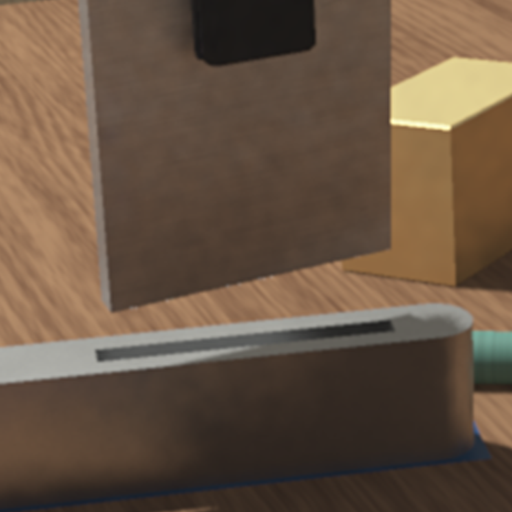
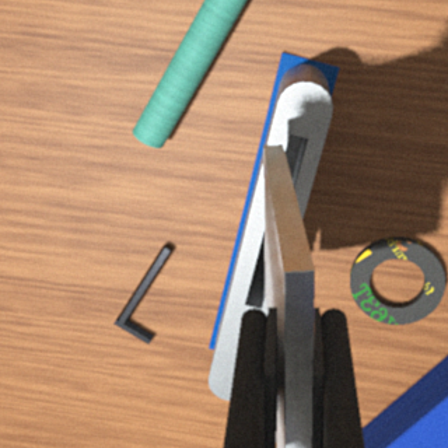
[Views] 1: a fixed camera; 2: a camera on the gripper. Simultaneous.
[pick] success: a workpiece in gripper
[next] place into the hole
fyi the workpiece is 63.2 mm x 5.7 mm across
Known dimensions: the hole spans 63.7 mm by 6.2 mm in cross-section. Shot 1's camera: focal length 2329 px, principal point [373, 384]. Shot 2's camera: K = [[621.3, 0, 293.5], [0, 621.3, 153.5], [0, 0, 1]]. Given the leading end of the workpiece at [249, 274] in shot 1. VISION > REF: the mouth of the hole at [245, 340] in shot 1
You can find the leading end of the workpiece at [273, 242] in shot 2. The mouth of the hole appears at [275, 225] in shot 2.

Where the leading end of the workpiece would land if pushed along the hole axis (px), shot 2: [275, 221]
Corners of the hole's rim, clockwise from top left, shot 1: [94, 349], [390, 319], [395, 331], [97, 362]
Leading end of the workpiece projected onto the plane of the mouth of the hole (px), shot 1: [253, 339]
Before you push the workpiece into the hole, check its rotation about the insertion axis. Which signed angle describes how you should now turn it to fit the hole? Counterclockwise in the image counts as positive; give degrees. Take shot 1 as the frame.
-14°
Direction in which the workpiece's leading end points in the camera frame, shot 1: [0.01, 0.84, 0.54]
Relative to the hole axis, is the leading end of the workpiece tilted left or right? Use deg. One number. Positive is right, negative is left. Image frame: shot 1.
-1
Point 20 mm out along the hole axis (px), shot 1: [240, 254]
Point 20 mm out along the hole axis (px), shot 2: [273, 254]
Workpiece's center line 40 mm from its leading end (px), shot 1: [242, 102]
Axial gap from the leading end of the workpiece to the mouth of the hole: 15 mm
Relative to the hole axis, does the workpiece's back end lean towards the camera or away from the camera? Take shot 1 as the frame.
Towards
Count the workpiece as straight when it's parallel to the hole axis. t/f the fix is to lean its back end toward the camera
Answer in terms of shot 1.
false
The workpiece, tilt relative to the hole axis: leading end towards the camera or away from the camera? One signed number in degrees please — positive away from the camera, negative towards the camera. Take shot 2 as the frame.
-1
